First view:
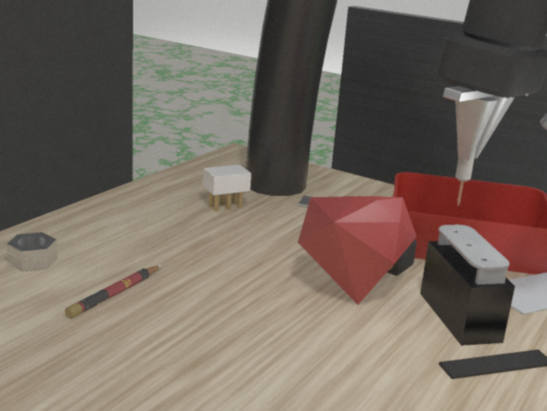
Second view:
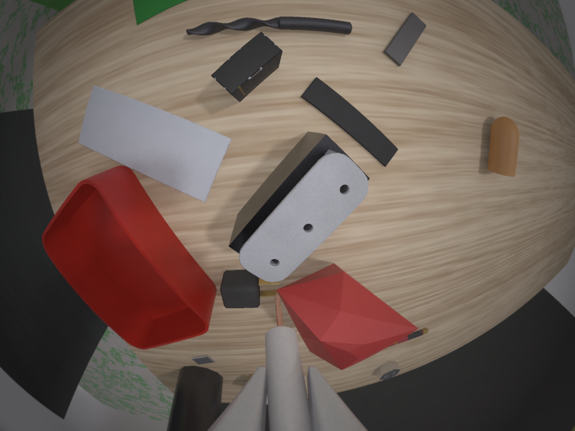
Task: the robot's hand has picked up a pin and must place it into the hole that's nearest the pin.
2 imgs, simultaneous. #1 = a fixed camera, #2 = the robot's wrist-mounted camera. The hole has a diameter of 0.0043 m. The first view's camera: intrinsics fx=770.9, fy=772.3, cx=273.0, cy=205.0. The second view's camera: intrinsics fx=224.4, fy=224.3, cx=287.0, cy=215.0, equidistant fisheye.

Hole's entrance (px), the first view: (454, 231)
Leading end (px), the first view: (458, 205)
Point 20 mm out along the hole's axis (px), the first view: (459, 205)
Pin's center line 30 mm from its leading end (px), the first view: (464, 166)
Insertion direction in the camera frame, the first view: [-0.07, 0.93, 0.37]
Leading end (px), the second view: (277, 293)
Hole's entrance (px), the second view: (274, 263)
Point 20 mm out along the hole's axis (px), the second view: (276, 291)
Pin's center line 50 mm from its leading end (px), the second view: (289, 417)
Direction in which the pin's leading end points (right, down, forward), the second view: [-0.09, -0.38, 0.92]
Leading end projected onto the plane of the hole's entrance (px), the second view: (274, 264)
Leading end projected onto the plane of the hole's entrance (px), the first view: (453, 231)
